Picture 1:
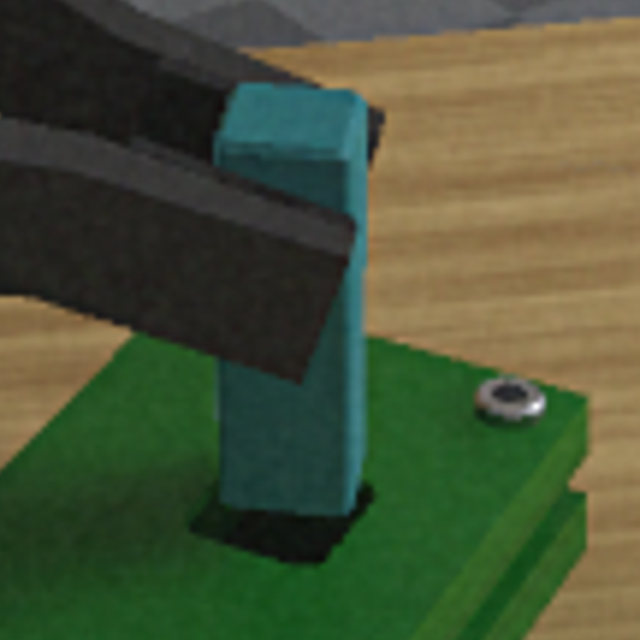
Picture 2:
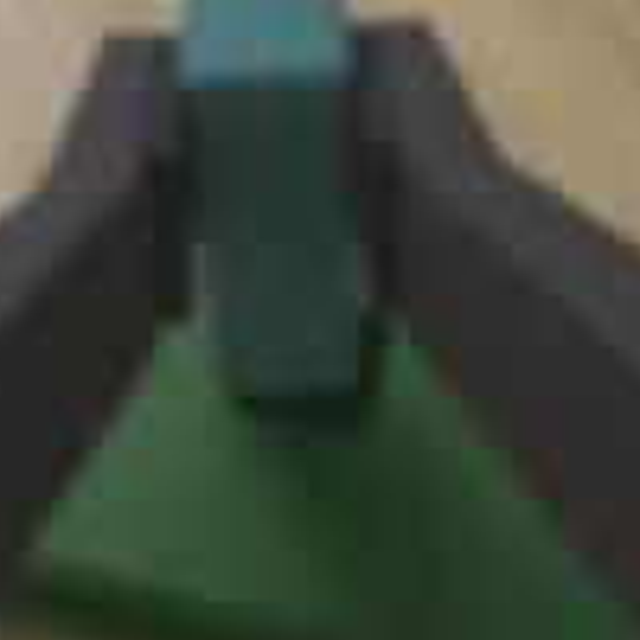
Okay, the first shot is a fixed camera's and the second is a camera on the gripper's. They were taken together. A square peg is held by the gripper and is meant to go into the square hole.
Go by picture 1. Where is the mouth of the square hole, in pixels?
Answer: [279, 507]
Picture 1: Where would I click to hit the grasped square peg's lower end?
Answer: [293, 479]
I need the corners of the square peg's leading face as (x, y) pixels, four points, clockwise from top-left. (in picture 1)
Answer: [245, 440], [357, 451], [342, 518], [226, 507]
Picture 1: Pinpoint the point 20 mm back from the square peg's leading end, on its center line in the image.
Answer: [291, 278]
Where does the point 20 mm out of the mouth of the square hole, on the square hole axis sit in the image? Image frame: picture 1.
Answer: [277, 307]
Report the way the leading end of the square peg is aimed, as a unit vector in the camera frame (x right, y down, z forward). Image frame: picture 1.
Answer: [0.03, 0.93, 0.37]
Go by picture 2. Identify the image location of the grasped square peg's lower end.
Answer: [285, 342]
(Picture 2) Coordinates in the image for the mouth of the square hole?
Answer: [311, 359]
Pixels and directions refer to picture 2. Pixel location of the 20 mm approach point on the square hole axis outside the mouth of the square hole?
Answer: [307, 202]
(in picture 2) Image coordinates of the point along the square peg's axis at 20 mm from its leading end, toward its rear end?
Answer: [274, 181]
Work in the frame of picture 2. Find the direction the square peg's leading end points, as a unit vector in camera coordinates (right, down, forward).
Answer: [0.07, 0.70, 0.71]
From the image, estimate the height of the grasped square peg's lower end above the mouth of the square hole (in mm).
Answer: 2
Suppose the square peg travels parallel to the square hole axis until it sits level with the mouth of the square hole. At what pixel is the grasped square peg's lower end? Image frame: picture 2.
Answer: [285, 353]
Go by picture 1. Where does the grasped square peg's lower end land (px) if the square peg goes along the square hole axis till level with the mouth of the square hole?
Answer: [293, 493]
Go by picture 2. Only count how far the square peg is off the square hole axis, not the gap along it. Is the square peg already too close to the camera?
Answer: No
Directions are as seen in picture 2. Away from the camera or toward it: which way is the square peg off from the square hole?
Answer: away
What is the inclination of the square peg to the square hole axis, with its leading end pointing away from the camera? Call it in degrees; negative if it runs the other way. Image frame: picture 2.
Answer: 0
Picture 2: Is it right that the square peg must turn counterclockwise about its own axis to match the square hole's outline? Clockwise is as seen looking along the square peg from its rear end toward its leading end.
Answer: no
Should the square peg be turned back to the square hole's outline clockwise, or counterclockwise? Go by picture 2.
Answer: clockwise
